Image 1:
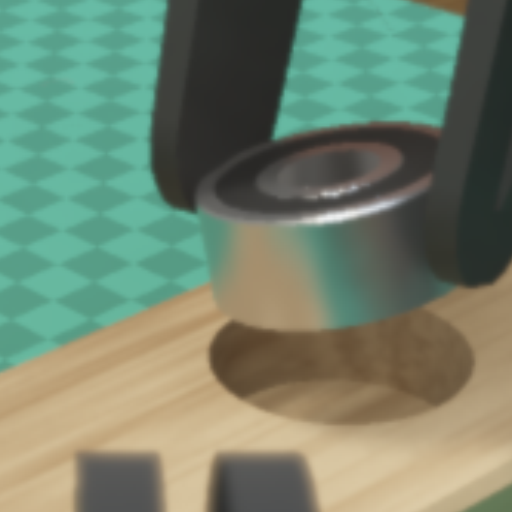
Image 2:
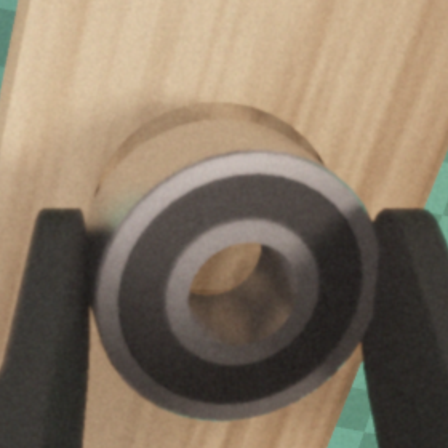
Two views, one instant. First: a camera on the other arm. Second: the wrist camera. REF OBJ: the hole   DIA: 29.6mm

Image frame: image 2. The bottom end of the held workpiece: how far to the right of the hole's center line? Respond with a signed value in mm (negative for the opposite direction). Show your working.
Leading end at (212, 249), hole at (214, 222)
Gap along the axis ≈ 10.9 mm
Pushed straight in, it lands at (209, 213)
Its miss has a component of 4.4 px left
Scale that way ≈ 8.29 px/mm
Offset = 4.4 / 8.29 = 0.5 mm
Answer: -0.5
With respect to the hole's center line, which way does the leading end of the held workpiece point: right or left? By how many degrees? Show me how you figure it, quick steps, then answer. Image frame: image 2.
Leading end at (212, 249)
10 mm back along its center line: (238, 287)
If it were straight, that would be at (217, 288)
The difference has a component of 21.0 px right
At about 10.18 px/mm, that's 21.0 / 10.18 = 2.1 mm
Its tail end leans asin(2.1 / 10) = 12° that way, so its leading end points left
Answer: left, 12°
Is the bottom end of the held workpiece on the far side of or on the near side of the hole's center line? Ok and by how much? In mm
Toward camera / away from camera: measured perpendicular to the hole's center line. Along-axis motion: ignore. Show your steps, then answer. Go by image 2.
Image 2: leading end at (212, 249), hole at (214, 222)
Image 1: leading end at (345, 273), hole at (340, 355)
Let g be the gap along the axis, d the offset away from image 2's camera, and s the offset to the right in image 2
s ≈ -0.5 mm
In image 2 it looks 2.9 mm out along the axis: 0.36 g + 0.93 d + 0.01 s = 2.9
In image 1 it looks 8.8 mm out along the axis: 0.87 g + 0.46 d + 0.18 s = 8.8
Solving: g = 10.8 mm, d = -1.0 mm
Answer: near side, 1.0 mm
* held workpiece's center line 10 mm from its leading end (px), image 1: (331, 185)
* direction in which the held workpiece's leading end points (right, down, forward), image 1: [0.21, 0.86, 0.46]
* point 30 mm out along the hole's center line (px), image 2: (229, 344)
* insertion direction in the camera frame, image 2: [0.00, -0.38, 0.92]
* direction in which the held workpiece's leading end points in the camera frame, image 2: [-0.21, -0.37, 0.91]
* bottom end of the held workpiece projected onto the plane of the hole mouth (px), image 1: (340, 361)
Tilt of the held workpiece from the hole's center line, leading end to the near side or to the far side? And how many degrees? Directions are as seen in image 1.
near side, 5°
